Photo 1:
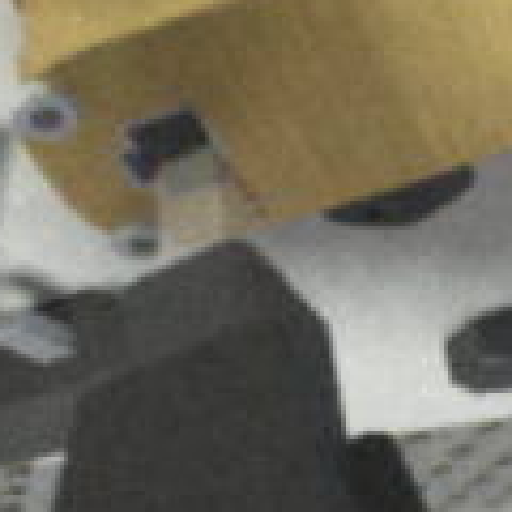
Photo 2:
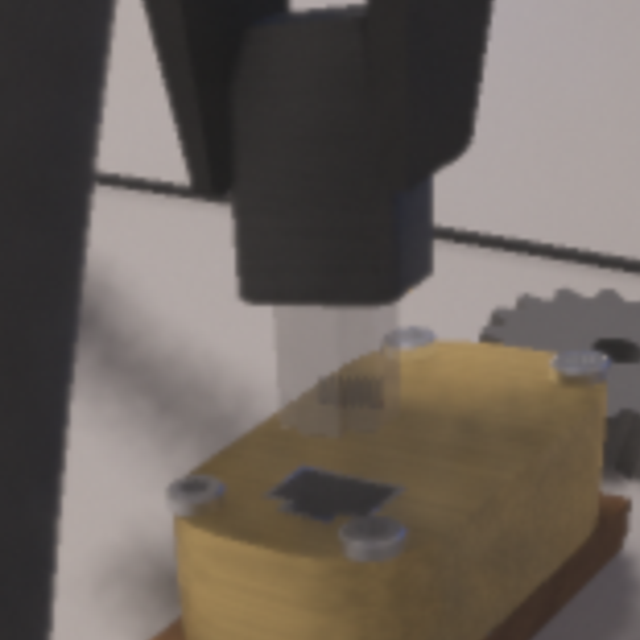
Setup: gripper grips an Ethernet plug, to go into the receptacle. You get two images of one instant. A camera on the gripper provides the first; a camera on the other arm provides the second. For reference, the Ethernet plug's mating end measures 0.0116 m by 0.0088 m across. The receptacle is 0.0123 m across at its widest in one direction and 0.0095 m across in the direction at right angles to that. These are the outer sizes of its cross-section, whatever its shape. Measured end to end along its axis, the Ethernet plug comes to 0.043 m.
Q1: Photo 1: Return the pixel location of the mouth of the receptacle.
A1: (181, 154)

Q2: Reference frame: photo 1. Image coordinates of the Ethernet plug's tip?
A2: (215, 188)

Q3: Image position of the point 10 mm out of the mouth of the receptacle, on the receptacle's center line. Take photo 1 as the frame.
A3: (185, 231)

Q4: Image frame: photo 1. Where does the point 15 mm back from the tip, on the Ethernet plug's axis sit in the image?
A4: (228, 308)

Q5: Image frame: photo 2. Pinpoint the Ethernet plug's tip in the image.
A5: (340, 420)

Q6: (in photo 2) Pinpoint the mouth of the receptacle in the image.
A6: (333, 492)

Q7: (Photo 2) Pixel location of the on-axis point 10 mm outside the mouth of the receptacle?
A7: (331, 411)

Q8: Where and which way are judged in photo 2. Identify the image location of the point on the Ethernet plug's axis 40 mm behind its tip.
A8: (325, 43)

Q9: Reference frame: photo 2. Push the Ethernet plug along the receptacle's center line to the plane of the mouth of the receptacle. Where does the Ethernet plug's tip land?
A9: (341, 476)

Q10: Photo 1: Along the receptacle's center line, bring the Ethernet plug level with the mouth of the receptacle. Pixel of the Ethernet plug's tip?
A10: (211, 135)

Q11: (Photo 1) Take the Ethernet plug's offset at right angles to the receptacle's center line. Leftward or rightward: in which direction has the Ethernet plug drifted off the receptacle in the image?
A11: Rightward

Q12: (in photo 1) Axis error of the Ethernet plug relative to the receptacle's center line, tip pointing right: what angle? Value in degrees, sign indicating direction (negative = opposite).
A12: -2.0

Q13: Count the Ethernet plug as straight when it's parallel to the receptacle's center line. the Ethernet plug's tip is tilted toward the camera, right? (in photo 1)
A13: no

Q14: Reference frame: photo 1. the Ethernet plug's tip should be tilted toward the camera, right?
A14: yes

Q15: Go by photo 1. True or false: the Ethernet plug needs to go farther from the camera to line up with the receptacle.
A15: True

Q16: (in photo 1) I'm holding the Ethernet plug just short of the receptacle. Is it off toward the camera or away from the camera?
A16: It's off toward the camera.

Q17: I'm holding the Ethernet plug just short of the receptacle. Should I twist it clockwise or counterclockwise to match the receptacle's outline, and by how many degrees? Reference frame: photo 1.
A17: Clockwise, 8.2 degrees.

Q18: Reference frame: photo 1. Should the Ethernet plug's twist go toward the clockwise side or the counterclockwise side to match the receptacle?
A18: clockwise

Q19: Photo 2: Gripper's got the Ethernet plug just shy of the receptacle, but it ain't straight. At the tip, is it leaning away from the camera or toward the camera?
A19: Toward
